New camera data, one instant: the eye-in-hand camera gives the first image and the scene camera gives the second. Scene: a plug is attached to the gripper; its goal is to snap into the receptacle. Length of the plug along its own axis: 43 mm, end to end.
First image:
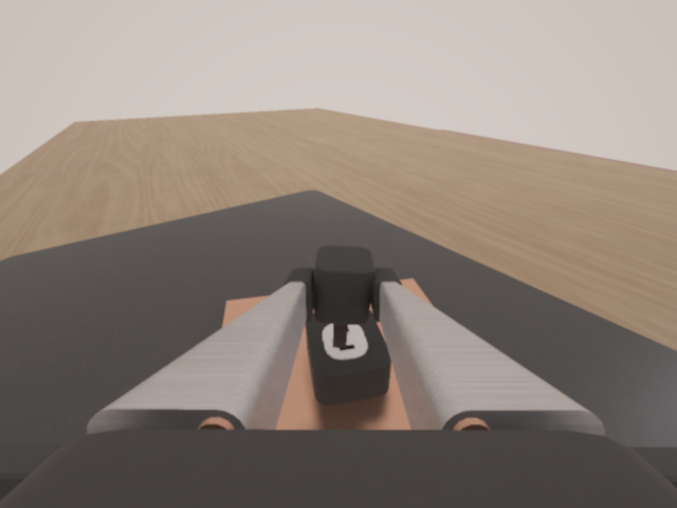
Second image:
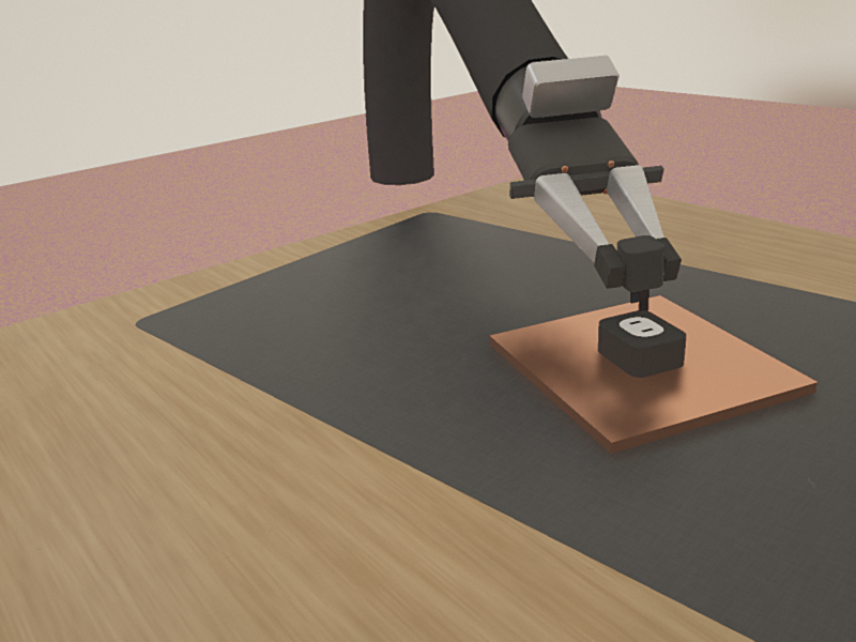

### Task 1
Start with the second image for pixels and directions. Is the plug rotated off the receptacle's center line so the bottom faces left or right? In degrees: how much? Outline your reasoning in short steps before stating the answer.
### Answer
Bottom at (639, 306)
30 mm back along its center line: (640, 263)
If it were straight, that would be at (642, 262)
The difference has a component of 1.9 px left
At about 1.68 px/mm, that's 1.9 / 1.68 = 1.1 mm
Its top leans asin(1.1 / 30) = 2° that way, so its bottom points right
Answer: 2° right
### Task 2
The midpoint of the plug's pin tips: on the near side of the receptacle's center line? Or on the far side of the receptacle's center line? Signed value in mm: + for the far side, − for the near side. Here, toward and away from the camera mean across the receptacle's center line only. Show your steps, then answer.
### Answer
The second image: bottom at (639, 306), receptacle at (641, 326)
The first image: bottom at (339, 338), receptacle at (344, 338)
Let g be the gap along the axis, d the offset away from the second image's camera, and s the offset to the right in the second image
s ≈ -1.7 mm
In the second image it looks 12.3 mm out along the axis: 0.91 g + 0.42 d = 12.3
In the first image it looks 0.2 mm out along the axis: 0.73 g - 0.62 d + 0.28 s = 0.2
Solving: g = 9.1 mm, d = 9.6 mm
Answer: +9.6
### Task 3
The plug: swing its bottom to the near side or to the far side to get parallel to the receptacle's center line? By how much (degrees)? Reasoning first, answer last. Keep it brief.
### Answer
If it were straight, the plug would be seen about 66° from end-on
It's seen about 62° from end-on
Its top leans 66 - 62 = 4° to the near side, so its bottom points to the far side
Answer: 4° to the near side
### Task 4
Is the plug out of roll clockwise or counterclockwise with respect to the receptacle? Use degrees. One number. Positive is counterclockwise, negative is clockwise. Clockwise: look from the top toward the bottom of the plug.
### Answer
-12
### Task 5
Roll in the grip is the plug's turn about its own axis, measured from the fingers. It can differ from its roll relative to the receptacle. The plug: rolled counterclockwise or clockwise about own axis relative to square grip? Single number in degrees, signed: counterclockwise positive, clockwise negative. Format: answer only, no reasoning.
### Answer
0
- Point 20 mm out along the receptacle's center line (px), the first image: (344, 307)
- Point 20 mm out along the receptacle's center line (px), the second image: (642, 297)
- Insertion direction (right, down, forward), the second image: [0.07, 0.90, 0.42]
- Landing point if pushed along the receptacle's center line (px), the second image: (638, 319)
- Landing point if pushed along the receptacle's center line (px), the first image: (339, 352)
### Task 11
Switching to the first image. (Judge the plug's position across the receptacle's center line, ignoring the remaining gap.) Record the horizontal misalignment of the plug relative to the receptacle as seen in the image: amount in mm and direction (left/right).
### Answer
2.5 mm left
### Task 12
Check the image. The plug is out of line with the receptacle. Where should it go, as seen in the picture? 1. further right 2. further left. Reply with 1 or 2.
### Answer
1
